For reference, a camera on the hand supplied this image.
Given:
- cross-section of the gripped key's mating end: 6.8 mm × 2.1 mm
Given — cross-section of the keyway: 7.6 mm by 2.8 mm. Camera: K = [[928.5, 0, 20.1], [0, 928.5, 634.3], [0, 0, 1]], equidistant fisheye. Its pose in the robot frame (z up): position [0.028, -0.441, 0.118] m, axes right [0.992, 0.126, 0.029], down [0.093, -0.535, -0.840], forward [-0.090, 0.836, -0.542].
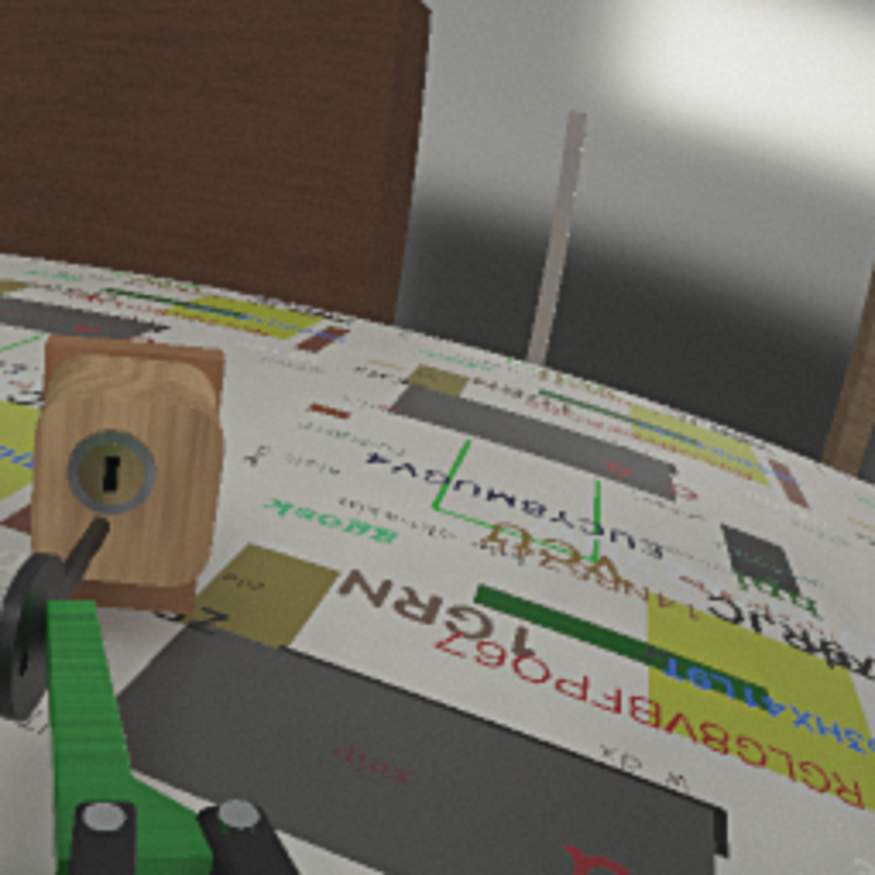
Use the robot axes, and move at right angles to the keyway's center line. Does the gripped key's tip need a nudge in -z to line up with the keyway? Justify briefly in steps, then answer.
Move right ≈ 0.3 mm, along [1.00, 0.00, -0.02]
Move away from the camera ≈ -10.5 mm, along [-0.02, 0.00, -1.00]
z: 0.3 × -0.02 + -10.5 × -1.0 = 10.5 mm
Answer: No

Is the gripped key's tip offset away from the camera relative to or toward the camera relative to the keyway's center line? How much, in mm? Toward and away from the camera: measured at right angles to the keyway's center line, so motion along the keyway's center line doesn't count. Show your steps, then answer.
Tip at (104, 526), keyway at (111, 474)
Gap along the axis ≈ 1.6 mm
Pushed straight in, it lands at (104, 523)
Its miss has a component of 49.2 px away from the camera
Scale that way ≈ 4.69 px/mm
Offset = 49.2 / 4.69 = 10.5 mm
Answer: 10.5 mm away

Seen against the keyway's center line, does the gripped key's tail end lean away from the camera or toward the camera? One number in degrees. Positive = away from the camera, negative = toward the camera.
+1

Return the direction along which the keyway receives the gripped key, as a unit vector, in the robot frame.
[0.00, 1.00, 0.00]

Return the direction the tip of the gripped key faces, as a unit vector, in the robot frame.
[0.23, 0.97, 0.01]

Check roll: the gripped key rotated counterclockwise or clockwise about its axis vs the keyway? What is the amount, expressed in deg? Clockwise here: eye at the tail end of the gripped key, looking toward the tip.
2° counterclockwise

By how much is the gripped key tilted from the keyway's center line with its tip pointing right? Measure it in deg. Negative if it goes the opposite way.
+13

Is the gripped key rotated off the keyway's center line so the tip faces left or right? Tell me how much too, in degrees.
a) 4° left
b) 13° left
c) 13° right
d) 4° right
c

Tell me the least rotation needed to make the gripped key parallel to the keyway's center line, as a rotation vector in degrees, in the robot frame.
[-1, 0, 13]

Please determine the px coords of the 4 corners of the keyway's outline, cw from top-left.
(105, 455), (120, 456), (117, 493), (102, 491)

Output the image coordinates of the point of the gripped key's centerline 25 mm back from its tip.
(64, 586)

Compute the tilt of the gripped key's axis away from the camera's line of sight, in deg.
30

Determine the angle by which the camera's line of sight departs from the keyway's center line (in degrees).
23

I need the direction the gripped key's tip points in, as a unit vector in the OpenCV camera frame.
[0.35, -0.51, 0.79]
